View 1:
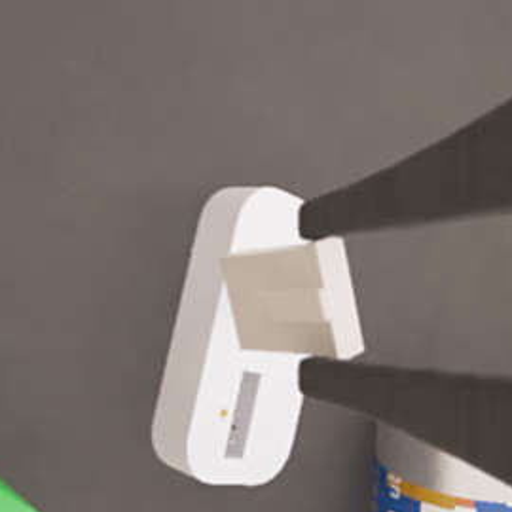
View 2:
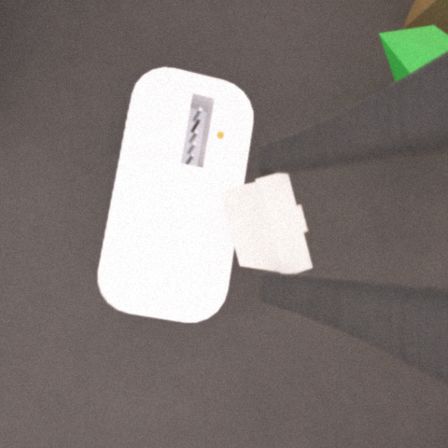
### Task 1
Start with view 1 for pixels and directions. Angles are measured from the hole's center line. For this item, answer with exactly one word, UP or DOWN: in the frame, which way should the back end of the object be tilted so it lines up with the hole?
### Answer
DOWN
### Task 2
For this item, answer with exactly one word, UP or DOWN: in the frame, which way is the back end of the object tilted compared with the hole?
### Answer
UP
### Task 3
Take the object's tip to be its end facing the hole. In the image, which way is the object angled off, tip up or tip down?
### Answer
Tip down
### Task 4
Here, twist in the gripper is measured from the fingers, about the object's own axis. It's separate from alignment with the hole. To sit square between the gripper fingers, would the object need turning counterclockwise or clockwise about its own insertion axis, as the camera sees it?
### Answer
Clockwise
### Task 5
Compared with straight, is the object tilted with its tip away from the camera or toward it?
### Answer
It's tilted with its tip away from the camera.
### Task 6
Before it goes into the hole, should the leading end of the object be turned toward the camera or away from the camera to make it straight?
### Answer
toward
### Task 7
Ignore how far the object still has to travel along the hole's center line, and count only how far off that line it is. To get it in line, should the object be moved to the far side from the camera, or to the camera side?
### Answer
To the far side from the camera, 13.8 mm.
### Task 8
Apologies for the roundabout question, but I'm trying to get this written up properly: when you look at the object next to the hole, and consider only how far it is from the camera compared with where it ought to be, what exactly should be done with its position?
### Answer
Move it farther from the camera
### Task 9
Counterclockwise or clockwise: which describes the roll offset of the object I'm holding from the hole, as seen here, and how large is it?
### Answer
Counterclockwise, 27°.
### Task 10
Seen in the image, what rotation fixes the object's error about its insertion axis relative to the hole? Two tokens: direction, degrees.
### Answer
clockwise 27
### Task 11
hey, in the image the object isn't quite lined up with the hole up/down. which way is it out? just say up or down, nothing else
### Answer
up
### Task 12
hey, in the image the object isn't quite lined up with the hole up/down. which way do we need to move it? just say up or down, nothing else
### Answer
down
